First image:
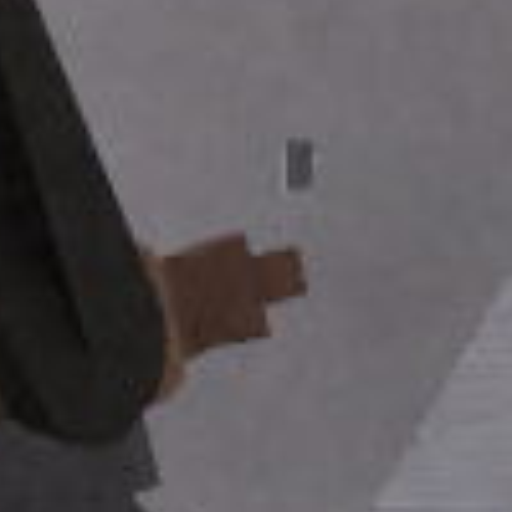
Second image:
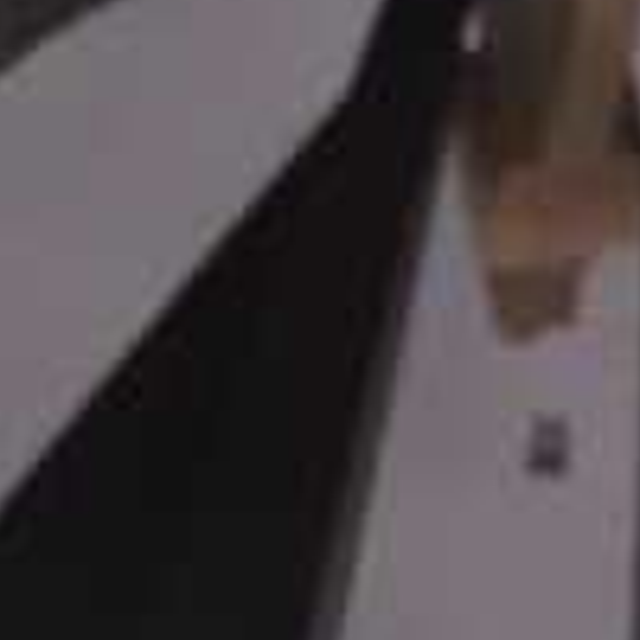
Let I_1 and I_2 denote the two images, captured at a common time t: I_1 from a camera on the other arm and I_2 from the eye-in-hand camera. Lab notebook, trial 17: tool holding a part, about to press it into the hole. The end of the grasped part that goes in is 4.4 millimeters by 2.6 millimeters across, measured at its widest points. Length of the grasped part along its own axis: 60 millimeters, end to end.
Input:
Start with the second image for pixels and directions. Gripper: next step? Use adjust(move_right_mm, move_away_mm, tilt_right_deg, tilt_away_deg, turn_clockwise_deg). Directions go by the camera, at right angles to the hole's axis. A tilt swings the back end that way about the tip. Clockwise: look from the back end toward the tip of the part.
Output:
adjust(4.8, -7.4, 0, 0, 19)
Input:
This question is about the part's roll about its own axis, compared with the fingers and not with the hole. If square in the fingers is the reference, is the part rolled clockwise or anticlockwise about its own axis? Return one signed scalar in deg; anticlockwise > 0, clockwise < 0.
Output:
+19
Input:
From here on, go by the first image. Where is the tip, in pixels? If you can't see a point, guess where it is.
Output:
(292, 270)
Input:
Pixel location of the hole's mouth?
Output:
(299, 167)
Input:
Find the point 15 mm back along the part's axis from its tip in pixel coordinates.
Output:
(180, 305)
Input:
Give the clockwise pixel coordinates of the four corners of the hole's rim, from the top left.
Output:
(286, 138), (312, 143), (312, 196), (285, 191)
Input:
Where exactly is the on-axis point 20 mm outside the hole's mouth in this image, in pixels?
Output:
(151, 205)
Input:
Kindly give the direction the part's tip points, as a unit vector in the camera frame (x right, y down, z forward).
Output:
[0.55, -0.12, 0.83]
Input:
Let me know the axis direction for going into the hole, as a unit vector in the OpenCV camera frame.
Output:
[0.55, -0.12, 0.82]
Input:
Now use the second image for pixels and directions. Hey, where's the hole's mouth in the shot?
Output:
(548, 445)
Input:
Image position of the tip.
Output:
(517, 319)
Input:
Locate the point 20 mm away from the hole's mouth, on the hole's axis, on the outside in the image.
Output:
(577, 348)
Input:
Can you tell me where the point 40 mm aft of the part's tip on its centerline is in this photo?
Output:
(575, 46)
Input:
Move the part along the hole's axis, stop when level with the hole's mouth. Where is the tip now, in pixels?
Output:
(510, 348)
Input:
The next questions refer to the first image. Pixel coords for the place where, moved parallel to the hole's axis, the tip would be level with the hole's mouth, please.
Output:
(333, 258)
